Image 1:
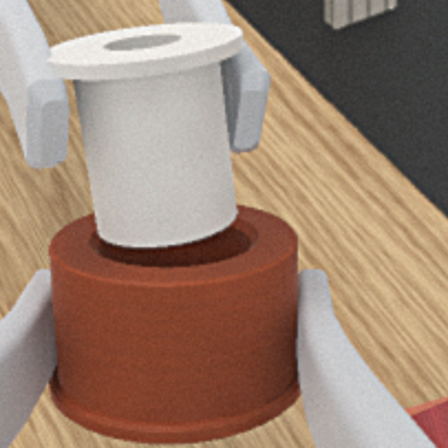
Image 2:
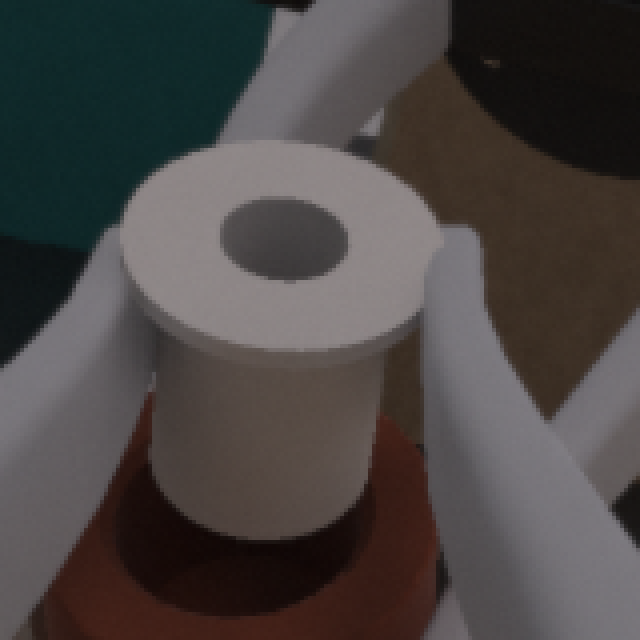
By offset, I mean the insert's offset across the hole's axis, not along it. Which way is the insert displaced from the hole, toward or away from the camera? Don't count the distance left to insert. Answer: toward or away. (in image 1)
toward

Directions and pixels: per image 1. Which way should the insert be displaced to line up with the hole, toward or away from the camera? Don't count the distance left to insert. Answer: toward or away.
away

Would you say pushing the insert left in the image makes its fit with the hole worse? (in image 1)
Yes

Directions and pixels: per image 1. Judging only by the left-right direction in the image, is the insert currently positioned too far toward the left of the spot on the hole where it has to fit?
Yes

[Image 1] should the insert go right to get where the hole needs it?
yes

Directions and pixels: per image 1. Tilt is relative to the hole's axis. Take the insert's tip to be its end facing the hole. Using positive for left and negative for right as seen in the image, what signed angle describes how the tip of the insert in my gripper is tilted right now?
-6°

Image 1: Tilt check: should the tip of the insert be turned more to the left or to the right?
left

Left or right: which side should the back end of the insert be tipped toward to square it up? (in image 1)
Right
